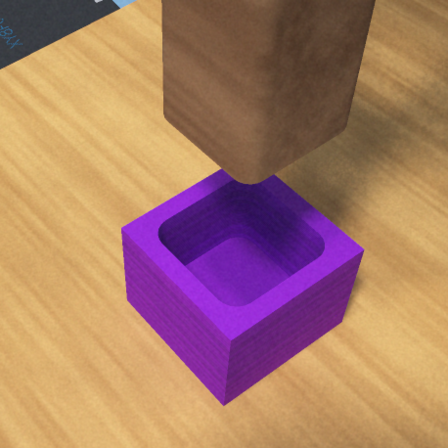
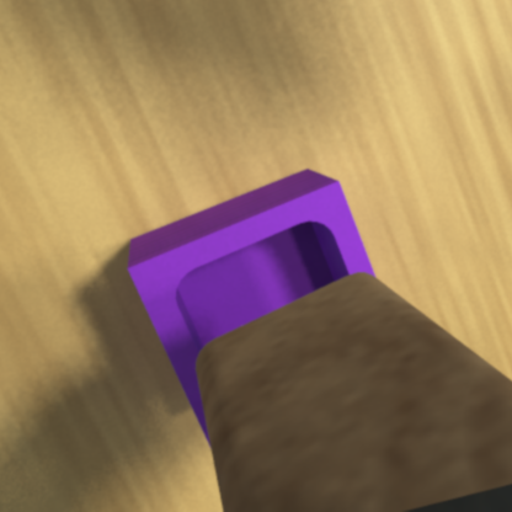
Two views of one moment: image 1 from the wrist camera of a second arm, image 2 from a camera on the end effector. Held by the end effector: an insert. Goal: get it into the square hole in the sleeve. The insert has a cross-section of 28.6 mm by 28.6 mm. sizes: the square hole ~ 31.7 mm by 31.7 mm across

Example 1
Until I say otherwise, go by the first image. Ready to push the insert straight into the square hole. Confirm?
Yes. It's lined up and straight, so push it straight in.
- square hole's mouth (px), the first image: (240, 238)
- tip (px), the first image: (253, 117)
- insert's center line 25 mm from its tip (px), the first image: (264, 12)
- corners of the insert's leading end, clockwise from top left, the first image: (155, 111), (259, 54), (355, 124), (247, 190)
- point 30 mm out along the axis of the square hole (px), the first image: (249, 149)
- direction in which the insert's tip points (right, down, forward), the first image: [0.05, 0.59, 0.81]
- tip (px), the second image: (319, 388)
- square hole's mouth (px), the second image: (279, 316)
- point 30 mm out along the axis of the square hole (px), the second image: (310, 366)
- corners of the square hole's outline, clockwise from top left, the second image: (166, 280), (325, 212), (377, 347), (231, 424)
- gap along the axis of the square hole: 38.2 mm
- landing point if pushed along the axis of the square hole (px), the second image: (277, 319)
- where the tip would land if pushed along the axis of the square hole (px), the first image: (241, 236)
